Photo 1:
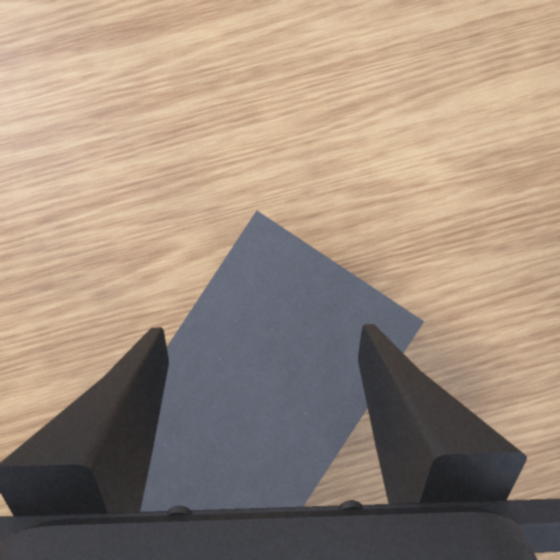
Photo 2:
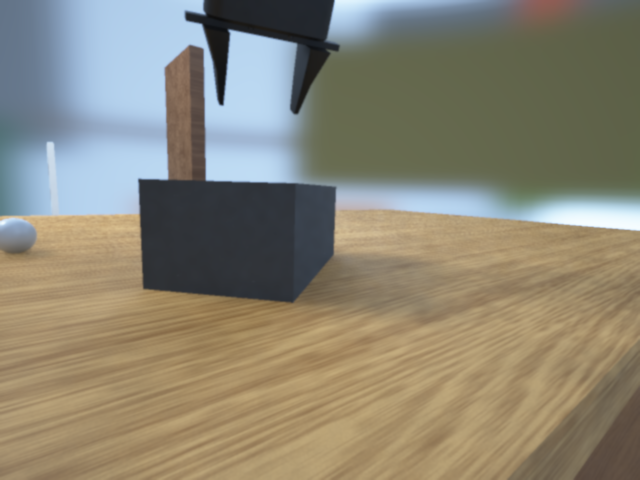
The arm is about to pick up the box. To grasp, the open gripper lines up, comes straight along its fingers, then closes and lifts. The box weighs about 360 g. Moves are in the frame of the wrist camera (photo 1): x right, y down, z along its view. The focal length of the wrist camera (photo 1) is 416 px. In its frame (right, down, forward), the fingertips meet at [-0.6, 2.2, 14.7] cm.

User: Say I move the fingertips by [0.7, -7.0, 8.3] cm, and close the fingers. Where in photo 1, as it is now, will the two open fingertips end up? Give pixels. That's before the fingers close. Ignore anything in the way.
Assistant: [221, 194] and [344, 194]

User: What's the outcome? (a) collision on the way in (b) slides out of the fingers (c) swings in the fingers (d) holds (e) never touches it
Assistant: b

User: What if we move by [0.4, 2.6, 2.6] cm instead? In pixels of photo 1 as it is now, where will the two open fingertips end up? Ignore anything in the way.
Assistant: [193, 399] and [357, 395]

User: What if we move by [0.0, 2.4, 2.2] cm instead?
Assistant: [181, 396] and [349, 392]
